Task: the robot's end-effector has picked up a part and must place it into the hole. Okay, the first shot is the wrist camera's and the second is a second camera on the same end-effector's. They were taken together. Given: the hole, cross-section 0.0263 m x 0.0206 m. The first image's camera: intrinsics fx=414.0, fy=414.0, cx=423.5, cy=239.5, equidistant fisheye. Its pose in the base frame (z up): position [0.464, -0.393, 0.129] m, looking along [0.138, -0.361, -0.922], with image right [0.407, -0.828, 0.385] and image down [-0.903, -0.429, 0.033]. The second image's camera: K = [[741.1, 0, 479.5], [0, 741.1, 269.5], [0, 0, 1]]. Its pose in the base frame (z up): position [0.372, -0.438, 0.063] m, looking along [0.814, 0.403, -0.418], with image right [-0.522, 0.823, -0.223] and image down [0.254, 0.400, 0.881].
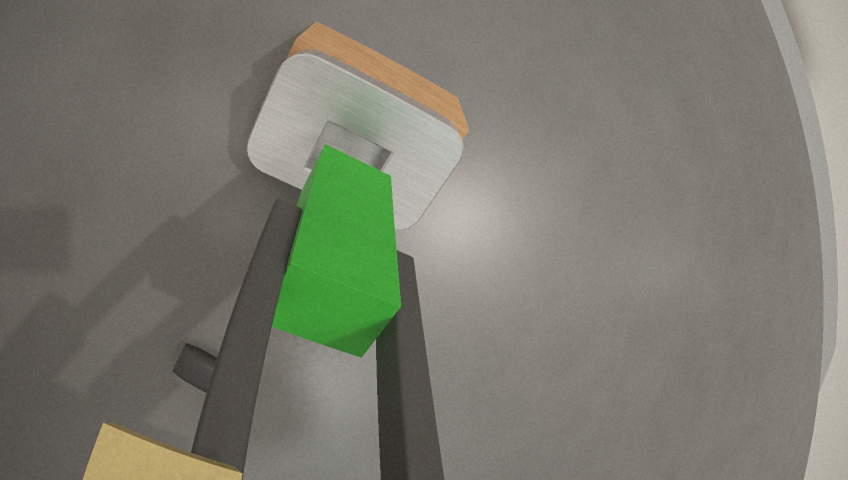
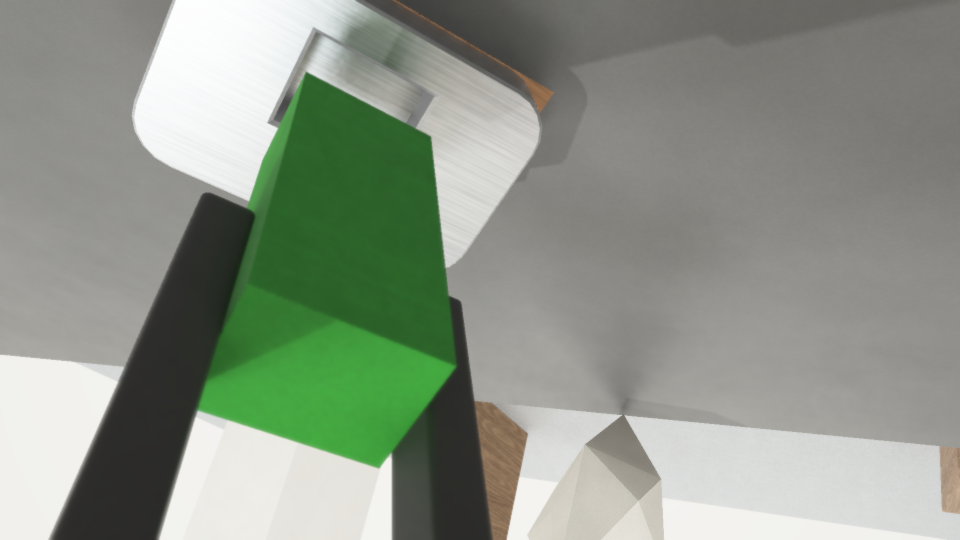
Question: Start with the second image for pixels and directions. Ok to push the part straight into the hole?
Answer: Yes. It's lined up and straight, so guide it straight in.
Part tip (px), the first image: (345, 182)
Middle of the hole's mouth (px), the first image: (347, 160)
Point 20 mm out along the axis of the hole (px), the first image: (344, 184)
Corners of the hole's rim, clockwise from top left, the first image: (328, 122), (391, 153), (365, 195), (305, 168)
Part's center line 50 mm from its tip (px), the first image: (333, 276)
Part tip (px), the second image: (347, 147)
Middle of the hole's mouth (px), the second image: (353, 109)
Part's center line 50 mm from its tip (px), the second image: (328, 314)
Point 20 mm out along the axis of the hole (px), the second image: (349, 151)
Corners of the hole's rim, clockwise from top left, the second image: (315, 33), (434, 97), (387, 177), (272, 121)
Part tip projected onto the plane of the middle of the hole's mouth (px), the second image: (351, 108)
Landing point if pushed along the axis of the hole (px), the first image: (348, 160)

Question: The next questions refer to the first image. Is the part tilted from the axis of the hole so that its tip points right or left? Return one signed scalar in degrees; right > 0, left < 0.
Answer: 0
